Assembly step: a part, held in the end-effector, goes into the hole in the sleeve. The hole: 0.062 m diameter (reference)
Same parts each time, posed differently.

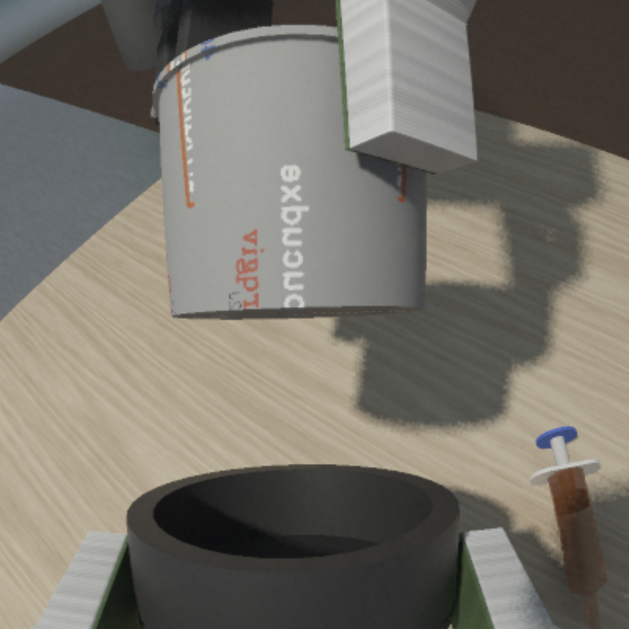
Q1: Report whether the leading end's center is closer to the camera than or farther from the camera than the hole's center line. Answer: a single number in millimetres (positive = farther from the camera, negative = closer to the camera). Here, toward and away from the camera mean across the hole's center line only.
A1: -1

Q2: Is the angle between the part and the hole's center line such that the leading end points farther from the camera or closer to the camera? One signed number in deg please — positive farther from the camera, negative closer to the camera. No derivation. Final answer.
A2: 0.0

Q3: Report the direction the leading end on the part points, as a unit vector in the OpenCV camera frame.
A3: [0.03, 1.00, -0.07]

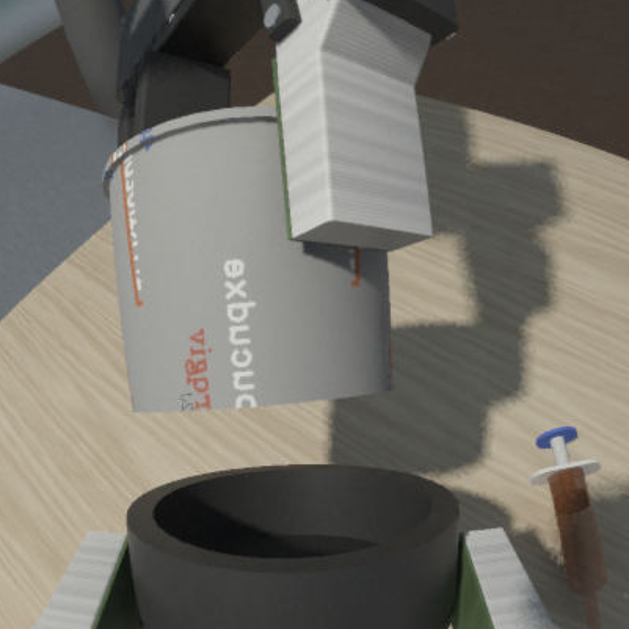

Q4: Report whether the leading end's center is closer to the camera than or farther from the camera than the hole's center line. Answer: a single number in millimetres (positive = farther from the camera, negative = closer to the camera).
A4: -4

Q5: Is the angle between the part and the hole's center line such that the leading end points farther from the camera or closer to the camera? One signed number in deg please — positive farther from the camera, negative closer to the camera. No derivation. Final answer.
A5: -5.7

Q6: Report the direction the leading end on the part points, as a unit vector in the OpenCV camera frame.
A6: [0.09, 0.98, -0.16]

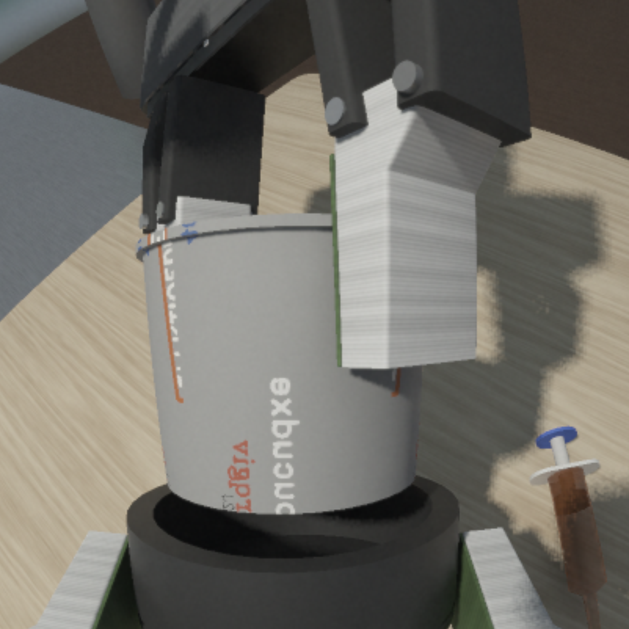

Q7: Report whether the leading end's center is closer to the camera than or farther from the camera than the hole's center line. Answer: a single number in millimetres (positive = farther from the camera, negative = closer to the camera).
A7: 0

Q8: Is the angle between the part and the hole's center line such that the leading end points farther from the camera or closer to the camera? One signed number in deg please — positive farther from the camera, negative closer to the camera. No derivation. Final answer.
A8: 0.0

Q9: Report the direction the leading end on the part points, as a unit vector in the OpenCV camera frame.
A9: [0.03, 1.00, -0.07]

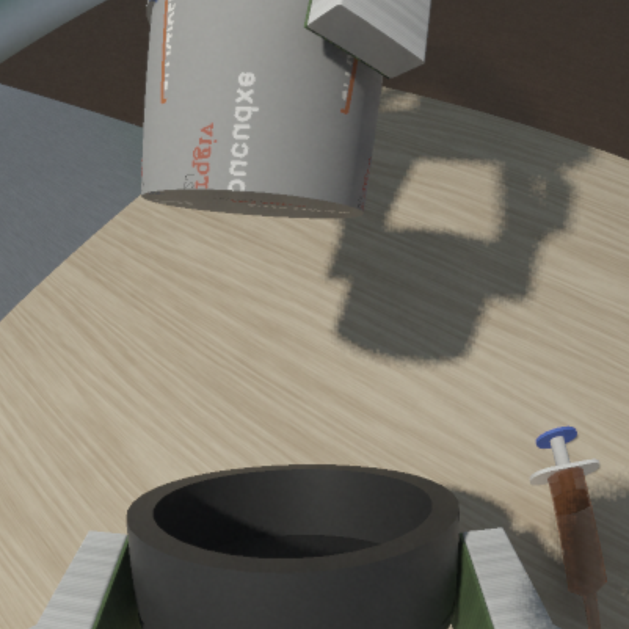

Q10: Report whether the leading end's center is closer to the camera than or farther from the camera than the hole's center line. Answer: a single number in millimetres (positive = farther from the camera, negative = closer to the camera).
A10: 12

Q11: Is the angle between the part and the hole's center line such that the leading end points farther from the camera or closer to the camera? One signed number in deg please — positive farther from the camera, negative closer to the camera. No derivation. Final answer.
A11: 8.2

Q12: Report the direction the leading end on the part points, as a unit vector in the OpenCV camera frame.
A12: [-0.08, 0.99, 0.07]
